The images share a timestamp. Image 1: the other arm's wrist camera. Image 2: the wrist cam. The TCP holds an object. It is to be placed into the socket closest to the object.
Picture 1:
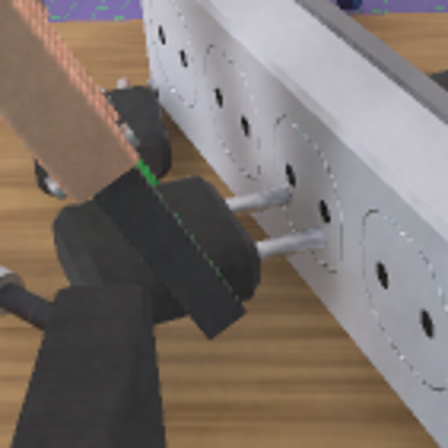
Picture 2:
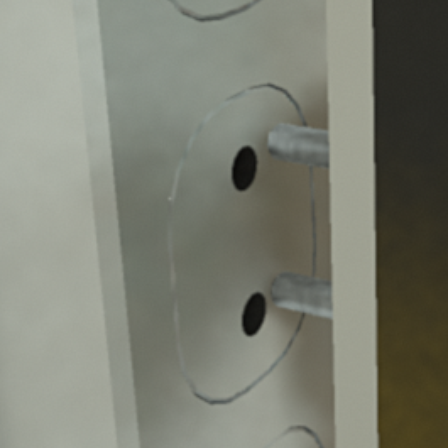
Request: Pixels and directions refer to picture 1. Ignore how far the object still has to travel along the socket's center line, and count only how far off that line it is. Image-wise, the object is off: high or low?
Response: Low

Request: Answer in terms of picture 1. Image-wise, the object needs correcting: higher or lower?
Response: Higher

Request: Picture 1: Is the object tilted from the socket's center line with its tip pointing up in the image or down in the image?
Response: Down

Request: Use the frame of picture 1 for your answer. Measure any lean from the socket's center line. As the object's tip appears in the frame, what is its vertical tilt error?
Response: Tip tilted down

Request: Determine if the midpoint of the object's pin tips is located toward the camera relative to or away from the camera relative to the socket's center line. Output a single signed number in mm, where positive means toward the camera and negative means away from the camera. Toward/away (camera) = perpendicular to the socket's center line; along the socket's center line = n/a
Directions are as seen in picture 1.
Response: 0.1

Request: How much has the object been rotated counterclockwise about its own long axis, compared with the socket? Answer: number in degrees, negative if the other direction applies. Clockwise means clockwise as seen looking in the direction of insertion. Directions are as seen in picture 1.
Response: -3

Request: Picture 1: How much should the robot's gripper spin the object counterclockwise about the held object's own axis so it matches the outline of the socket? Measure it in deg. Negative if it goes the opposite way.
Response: 3

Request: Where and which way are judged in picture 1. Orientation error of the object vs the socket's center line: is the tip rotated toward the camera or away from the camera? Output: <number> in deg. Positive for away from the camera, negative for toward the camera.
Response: 0
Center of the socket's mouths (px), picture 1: (307, 193)
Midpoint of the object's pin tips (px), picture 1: (305, 214)
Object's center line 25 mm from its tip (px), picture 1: (196, 241)
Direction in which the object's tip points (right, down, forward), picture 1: [0.91, -0.19, 0.36]
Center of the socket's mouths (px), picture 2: (249, 242)
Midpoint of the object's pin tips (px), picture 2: (276, 215)
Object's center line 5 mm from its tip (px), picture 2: (311, 222)
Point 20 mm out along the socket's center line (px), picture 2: (397, 270)
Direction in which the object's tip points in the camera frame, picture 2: [-0.90, -0.11, 0.43]
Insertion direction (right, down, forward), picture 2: [-0.91, -0.09, 0.41]
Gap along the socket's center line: 1.7 mm
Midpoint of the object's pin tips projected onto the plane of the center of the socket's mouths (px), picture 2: (265, 213)
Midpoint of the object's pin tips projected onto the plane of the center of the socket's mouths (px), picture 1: (312, 212)
